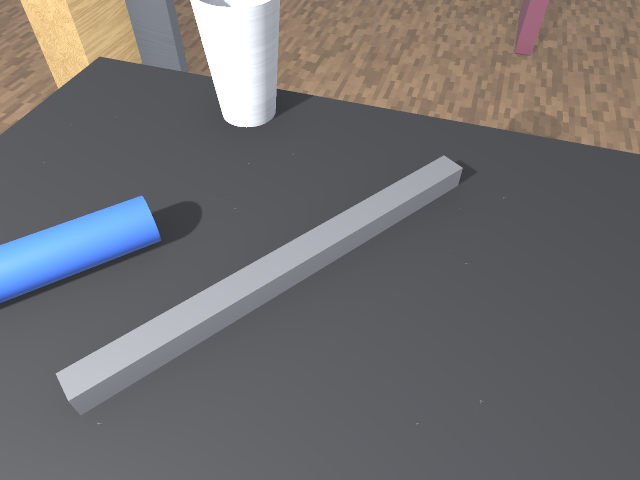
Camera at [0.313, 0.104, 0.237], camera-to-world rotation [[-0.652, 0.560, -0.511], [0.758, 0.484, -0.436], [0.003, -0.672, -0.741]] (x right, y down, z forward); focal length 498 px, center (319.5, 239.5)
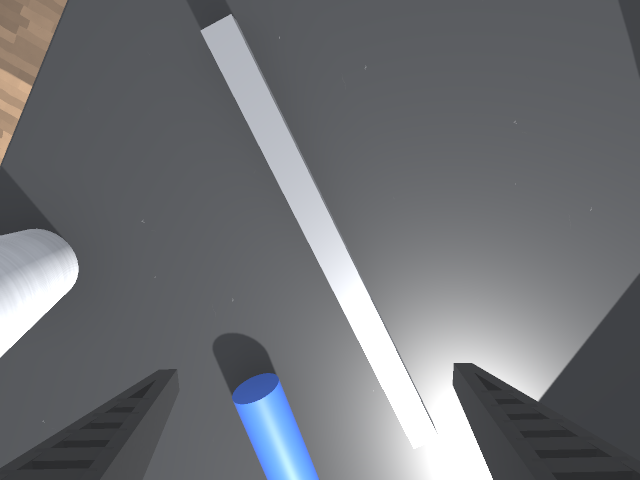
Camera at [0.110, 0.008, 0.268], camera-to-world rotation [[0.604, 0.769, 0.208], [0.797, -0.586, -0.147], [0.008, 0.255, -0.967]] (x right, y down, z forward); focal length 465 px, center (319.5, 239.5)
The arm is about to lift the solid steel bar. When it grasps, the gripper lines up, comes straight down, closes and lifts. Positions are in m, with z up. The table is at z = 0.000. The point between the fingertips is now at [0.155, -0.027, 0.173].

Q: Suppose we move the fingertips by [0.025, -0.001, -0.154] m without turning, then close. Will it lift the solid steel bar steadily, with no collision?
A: No.

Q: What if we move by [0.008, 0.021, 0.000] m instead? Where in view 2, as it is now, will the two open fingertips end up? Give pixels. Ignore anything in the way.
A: [271, 356] and [549, 350]

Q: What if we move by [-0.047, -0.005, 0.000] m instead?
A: [9, 232] and [310, 226]
